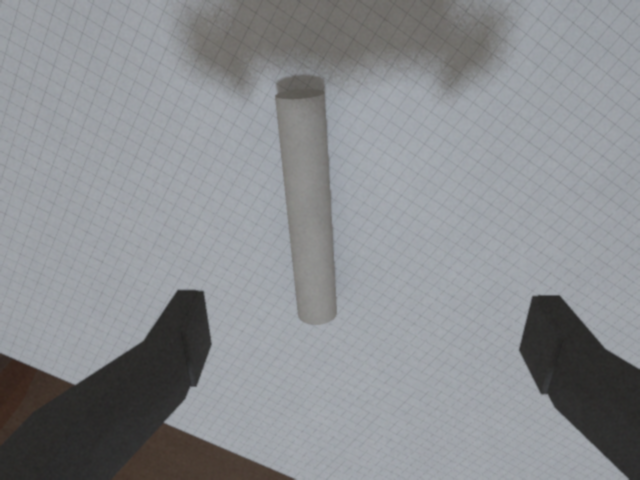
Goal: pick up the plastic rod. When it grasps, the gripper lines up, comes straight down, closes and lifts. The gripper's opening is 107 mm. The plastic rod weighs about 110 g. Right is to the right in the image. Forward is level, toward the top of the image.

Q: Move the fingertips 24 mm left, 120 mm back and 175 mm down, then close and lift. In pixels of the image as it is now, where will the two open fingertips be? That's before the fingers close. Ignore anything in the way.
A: (249, 303) and (384, 305)

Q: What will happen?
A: It's held firmly, and lifts cleanly.

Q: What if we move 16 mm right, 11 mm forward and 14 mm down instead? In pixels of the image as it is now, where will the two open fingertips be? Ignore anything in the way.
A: (258, 268) and (562, 272)

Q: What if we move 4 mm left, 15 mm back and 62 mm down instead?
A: (234, 261) and (462, 264)
